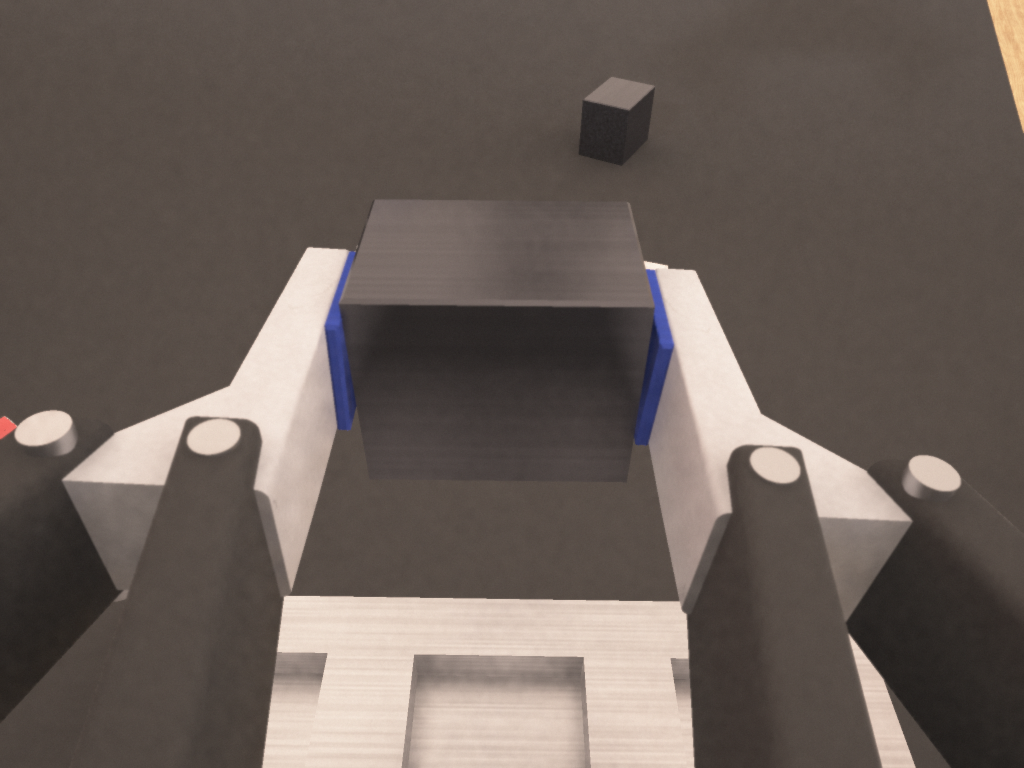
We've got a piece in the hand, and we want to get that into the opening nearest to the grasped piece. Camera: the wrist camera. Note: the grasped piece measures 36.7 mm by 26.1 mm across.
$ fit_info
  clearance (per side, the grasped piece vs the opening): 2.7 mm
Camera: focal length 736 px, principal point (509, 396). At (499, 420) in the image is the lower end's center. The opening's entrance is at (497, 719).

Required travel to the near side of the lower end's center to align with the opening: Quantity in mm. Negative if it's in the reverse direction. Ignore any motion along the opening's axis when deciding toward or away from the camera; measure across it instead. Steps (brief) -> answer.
Lower end at (499, 420), opening at (497, 719)
Gap along the axis ≈ 89.9 mm
Pushed straight in, it lands at (499, 681)
Its miss has a component of 37.8 px to the far side
Scale that way ≈ 4.19 px/mm
Offset = 37.8 / 4.19 = 9.0 mm
So: 9.0
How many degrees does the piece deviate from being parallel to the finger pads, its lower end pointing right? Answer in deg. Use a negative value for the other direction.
3
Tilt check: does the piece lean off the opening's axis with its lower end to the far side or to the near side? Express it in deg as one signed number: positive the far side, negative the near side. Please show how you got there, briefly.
If it were straight, the piece would be seen about 44° from end-on
It's seen about 47° from end-on
Its rear end leans 47 - 44 = 3° to the far side, so its lower end points to the near side
So: -3
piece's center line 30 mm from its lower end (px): (499, 251)
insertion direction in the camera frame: [-0.01, 0.72, 0.69]
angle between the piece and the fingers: 90 degrees
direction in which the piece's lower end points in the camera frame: [0.00, 0.75, 0.66]
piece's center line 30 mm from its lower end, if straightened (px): (499, 257)
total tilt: 3 degrees
